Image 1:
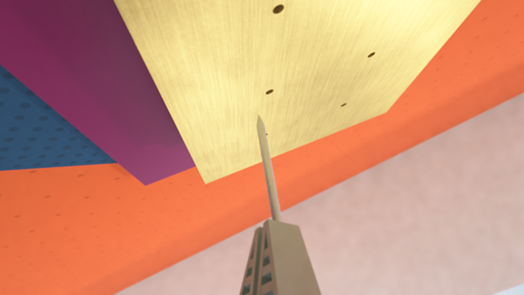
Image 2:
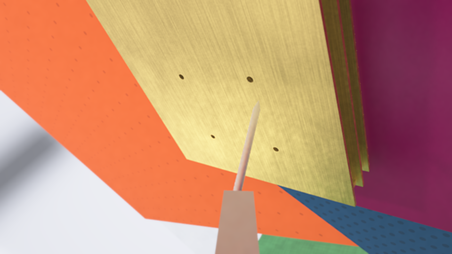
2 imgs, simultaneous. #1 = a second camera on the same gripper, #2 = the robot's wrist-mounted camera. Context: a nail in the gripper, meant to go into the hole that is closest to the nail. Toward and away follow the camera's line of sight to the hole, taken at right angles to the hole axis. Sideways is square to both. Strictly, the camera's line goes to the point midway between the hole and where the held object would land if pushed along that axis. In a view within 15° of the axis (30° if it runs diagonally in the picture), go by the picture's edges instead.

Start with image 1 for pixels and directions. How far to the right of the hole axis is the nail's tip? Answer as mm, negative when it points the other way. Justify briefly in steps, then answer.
Tip at [258, 115], hole at [269, 91]
Gap along the axis ≈ 9.3 mm
Pushed straight in, it lands at [249, 94]
Its miss has a component of 19.5 px to the left
Scale that way ≈ 2.6 px/mm
Offset = 19.5 / 2.6 = 7.5 mm
Final answer: -7.5
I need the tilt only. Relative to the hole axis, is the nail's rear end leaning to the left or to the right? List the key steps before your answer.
Tip at [258, 115]
30 mm back along its center line: [271, 188]
If it were straight, that would be at [292, 188]
The difference has a component of 17.6 px to the left
At about 2.98 px/mm, that's 17.6 / 2.98 = 5.9 mm
Its rear end leans asin(5.9 / 30) = 11° that way, so its tip points to the right
Final answer: Left
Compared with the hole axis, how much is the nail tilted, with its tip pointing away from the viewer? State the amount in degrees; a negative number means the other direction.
+15
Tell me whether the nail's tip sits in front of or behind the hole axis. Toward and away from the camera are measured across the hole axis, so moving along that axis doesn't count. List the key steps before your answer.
Image 1: tip at [258, 115], hole at [269, 91]
Image 2: tip at [258, 100], hole at [250, 79]
Let g be the gap along the axis, d the offset away from image 1's camera, and s the offset to the right in image 1
s ≈ -7.5 mm
In image 1 it looks 5.9 mm out along the axis: 0.91 g + 0.42 d + 0.01 s = 5.9
In image 2 it looks 8.7 mm across the axis (right is positive): -0.89 d - 0.46 s = 8.7
Solving: g = 9.3 mm, d = -5.9 mm
Final answer: In front
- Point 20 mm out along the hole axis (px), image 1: [290, 135]
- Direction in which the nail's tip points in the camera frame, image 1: [-0.14, -0.84, 0.52]
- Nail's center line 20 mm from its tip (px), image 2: [249, 139]
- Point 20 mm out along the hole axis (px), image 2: [226, 107]
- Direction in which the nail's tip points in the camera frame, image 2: [0.24, -0.82, 0.53]
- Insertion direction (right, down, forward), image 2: [0.53, -0.67, 0.52]
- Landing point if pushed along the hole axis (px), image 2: [268, 87]
